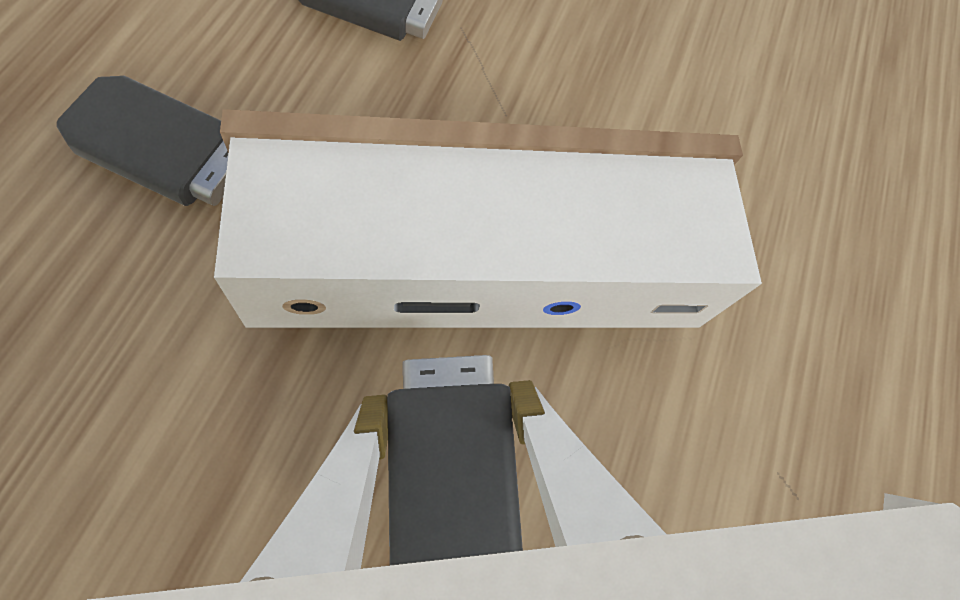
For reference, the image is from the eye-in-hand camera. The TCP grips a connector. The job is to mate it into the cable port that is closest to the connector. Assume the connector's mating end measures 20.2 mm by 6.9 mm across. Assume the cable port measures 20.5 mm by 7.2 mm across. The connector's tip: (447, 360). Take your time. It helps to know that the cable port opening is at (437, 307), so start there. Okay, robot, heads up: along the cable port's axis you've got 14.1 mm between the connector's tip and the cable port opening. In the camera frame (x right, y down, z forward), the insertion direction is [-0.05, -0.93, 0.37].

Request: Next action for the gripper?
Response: Tilt the connector's back end 2° nearer to the camera, pivoting on its tip. Roll it 7° clockwise, as seen from its back end. Move the connector 2.1 mm to the left and 3.1 mm further from the camera. Then guide it straight in.

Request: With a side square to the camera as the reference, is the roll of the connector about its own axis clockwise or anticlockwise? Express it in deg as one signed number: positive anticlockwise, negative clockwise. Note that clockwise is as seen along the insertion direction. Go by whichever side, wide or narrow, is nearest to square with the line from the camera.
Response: +1

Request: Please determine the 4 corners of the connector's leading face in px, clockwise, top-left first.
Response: (401, 359), (492, 354), (491, 361), (404, 366)

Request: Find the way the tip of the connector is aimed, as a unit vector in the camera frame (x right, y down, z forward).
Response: [-0.06, -0.94, 0.33]

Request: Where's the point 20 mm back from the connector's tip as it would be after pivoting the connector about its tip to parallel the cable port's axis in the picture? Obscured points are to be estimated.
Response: (450, 450)

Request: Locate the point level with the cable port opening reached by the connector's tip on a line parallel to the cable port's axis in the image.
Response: (445, 302)
